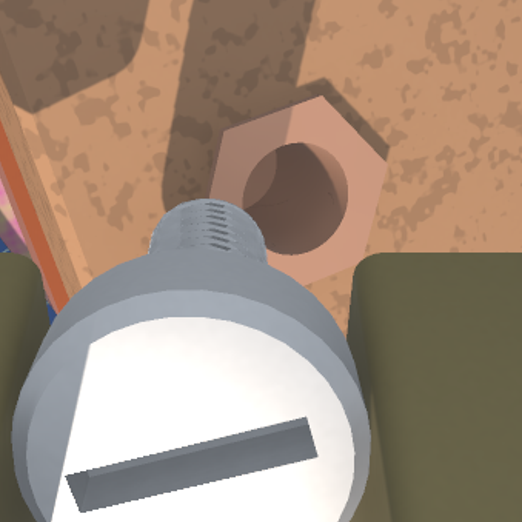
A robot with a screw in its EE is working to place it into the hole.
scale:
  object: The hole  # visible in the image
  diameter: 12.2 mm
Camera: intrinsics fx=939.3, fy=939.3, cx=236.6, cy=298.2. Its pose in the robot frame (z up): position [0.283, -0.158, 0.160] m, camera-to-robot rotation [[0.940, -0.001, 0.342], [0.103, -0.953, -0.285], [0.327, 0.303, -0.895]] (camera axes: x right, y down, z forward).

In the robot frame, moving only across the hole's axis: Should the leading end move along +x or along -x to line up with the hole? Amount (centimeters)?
+x, 1.06 cm
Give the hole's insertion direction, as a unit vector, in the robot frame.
[0.00, 0.00, -1.00]
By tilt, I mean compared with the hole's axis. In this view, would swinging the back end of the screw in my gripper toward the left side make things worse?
Yes
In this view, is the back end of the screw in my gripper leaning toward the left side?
Yes
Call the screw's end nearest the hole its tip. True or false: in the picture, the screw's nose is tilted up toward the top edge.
True
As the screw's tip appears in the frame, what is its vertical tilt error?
Tip tilted up
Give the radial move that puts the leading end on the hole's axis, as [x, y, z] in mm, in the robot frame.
[10.6, 4.9, 0.0]
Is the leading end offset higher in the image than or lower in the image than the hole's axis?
lower
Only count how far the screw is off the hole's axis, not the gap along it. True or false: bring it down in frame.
False
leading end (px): (208, 252)
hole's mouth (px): (296, 199)
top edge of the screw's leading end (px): (207, 197)
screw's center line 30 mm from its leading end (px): (196, 397)
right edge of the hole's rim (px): (348, 195)
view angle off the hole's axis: 25.9 degrees
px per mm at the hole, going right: 8.7
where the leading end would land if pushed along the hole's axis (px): (196, 242)
